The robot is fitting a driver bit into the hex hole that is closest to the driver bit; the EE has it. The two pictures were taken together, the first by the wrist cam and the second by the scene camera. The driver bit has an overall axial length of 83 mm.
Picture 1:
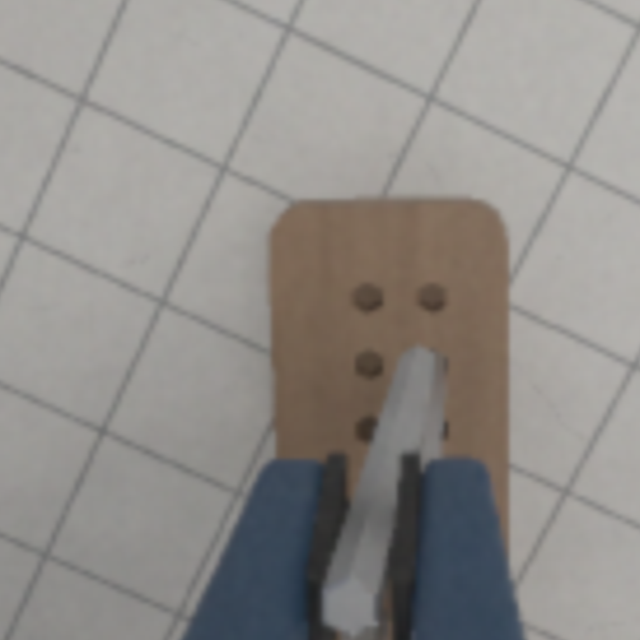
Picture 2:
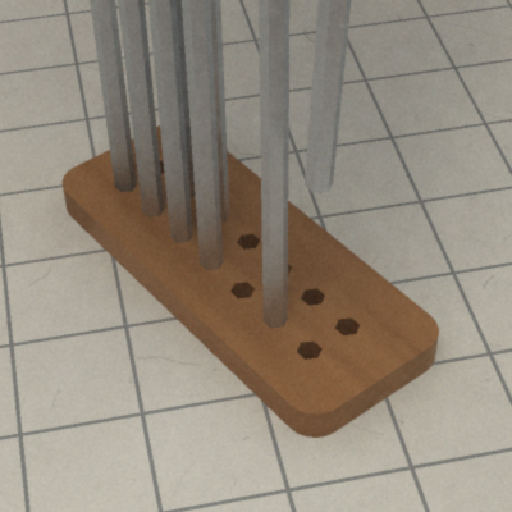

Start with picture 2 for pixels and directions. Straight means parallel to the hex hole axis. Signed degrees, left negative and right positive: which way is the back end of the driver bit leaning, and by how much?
+2.4°
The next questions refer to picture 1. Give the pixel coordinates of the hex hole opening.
[432, 297]
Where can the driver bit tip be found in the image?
[418, 363]
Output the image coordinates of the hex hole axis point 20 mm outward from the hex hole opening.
[428, 328]
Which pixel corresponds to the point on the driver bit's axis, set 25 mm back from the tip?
[404, 413]
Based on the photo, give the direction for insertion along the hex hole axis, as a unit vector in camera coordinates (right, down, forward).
[0.00, -0.24, 0.97]
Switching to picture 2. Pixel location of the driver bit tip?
[318, 185]
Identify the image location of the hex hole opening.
[309, 350]
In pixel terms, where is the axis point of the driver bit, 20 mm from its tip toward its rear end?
[327, 84]
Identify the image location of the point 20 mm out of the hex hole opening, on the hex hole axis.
[311, 275]
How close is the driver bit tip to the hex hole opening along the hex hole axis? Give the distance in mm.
40.8 mm
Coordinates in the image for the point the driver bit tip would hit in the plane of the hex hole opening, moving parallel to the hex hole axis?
[313, 350]
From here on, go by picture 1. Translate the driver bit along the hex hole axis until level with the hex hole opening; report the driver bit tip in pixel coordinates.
[428, 294]
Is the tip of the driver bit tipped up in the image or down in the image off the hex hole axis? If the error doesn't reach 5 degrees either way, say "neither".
neither
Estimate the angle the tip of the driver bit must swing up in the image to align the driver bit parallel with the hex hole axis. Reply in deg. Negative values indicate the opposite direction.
2.2
